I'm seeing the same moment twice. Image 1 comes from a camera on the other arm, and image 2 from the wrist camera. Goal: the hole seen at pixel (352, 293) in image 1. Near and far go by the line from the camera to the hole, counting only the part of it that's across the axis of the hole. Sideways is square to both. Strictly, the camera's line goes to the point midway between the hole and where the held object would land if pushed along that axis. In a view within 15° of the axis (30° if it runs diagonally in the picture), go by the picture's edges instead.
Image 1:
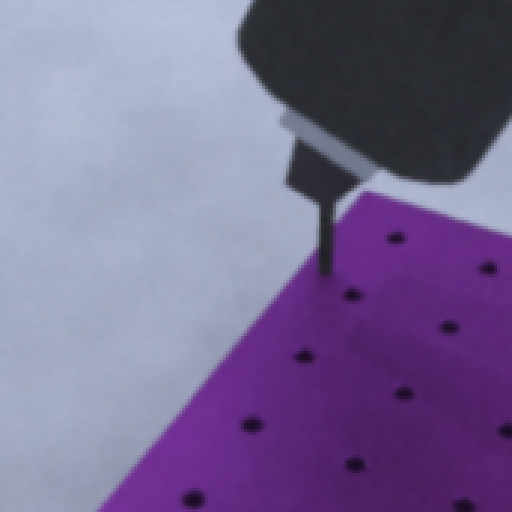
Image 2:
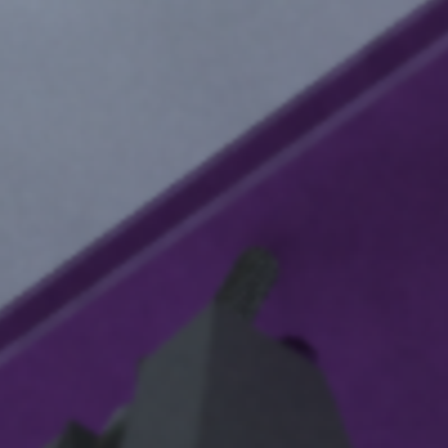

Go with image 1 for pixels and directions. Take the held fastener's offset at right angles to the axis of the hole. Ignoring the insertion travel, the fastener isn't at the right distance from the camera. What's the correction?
Bring it closer to the camera.
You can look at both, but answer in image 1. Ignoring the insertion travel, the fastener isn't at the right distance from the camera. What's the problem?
It's too far from the camera.
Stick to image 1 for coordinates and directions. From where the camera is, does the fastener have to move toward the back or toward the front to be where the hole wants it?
front
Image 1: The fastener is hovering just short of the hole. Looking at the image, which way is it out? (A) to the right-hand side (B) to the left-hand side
B
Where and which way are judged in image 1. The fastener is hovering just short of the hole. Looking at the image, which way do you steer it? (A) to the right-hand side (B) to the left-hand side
A
